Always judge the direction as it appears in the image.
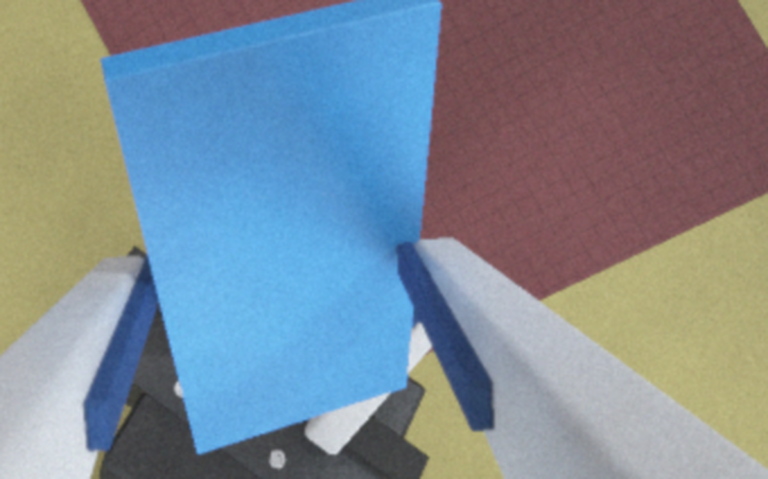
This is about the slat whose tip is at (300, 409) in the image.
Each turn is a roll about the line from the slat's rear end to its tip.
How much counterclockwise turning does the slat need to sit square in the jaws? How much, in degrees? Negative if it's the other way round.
-15
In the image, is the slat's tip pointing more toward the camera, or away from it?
away
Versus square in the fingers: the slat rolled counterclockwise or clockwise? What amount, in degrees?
15° counterclockwise
